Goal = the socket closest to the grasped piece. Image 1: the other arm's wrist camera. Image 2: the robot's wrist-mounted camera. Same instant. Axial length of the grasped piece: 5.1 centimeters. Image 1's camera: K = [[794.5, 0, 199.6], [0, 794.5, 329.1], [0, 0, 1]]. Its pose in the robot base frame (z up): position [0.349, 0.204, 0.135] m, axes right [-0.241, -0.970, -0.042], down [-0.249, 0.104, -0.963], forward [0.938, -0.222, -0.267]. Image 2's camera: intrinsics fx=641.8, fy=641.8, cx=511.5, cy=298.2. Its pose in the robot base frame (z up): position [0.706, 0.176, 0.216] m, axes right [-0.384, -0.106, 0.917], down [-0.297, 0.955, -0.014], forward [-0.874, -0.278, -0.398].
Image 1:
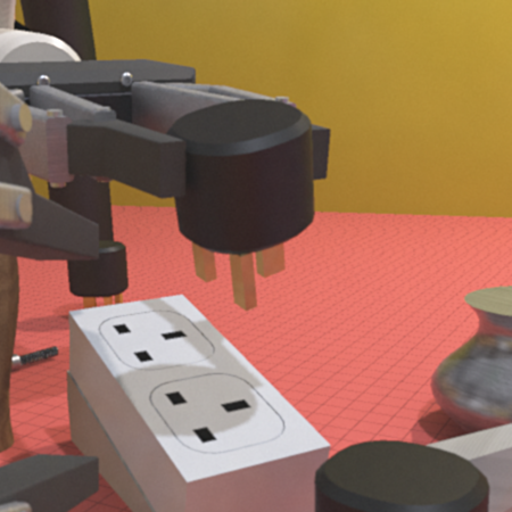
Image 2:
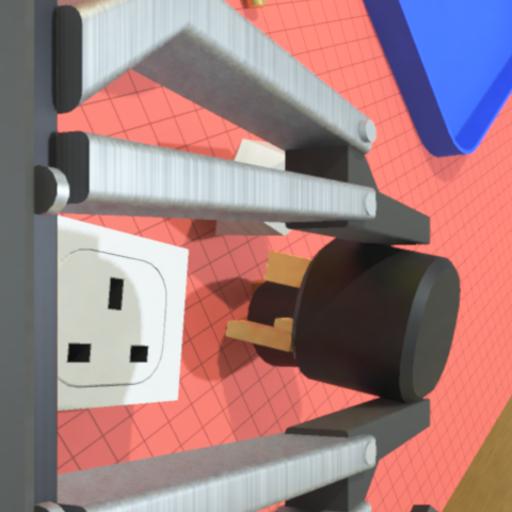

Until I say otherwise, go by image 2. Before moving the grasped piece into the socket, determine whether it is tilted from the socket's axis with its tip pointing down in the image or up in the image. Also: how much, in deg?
up, 11.4°
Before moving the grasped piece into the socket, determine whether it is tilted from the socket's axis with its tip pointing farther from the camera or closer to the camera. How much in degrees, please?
farther, 1.2°
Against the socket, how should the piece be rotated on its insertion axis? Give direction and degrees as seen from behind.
Clockwise 5.5°
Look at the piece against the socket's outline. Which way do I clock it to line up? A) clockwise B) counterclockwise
A
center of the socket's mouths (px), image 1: [215, 410]
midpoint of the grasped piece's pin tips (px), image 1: [251, 280]
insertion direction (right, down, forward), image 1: [-0.07, 0.88, 0.48]
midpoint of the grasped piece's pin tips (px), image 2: [264, 292]
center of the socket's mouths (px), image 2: [113, 320]
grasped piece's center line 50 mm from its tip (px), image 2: [435, 331]
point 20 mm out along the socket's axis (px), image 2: [177, 321]
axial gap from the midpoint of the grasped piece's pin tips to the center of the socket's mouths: 46.0 mm
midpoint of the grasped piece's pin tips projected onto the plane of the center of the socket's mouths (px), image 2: [115, 290]
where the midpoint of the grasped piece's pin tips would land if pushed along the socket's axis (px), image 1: [237, 405]
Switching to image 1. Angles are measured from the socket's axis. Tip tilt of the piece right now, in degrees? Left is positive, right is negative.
-10.0°
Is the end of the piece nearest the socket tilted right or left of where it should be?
right
